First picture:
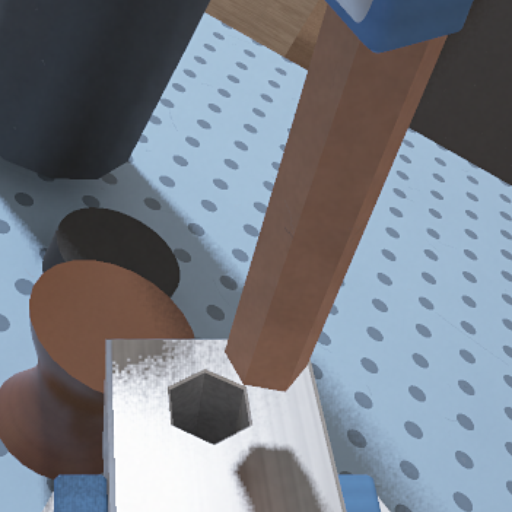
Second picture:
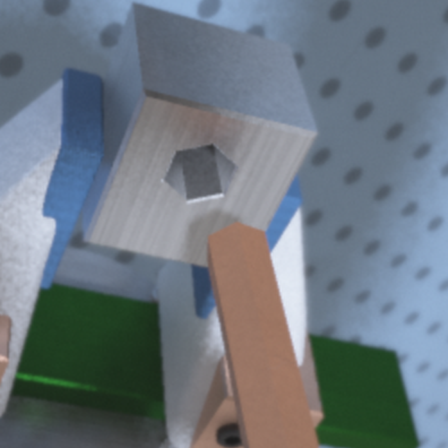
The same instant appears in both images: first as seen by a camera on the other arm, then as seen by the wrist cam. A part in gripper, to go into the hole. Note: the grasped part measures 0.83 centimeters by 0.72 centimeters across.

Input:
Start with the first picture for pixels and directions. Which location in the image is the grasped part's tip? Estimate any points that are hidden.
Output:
[265, 358]
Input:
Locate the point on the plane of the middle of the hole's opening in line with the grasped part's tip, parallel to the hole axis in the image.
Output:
[251, 420]
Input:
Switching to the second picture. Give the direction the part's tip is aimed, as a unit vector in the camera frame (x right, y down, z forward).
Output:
[-0.10, -0.72, 0.68]
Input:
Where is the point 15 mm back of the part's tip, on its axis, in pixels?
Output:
[255, 336]
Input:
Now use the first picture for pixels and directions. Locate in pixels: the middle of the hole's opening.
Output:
[209, 405]
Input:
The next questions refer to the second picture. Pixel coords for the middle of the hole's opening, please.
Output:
[199, 174]
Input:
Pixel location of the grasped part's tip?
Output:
[235, 245]
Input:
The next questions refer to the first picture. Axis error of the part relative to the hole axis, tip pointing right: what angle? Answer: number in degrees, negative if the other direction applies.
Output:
-4
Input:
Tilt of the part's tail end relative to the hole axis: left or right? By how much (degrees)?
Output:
4° right
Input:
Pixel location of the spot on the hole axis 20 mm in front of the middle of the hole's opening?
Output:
[230, 281]
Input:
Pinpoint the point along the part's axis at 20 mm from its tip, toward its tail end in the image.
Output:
[315, 220]
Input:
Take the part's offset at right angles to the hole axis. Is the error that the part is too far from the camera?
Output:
No
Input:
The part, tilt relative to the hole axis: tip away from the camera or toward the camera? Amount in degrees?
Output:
2° away
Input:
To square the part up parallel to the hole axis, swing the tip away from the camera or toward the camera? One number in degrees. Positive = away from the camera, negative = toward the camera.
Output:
-2
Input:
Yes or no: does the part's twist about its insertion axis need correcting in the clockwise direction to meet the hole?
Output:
Yes
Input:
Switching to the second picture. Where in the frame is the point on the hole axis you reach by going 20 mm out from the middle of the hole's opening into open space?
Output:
[217, 277]
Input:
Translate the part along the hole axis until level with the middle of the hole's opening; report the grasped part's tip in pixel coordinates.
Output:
[225, 192]
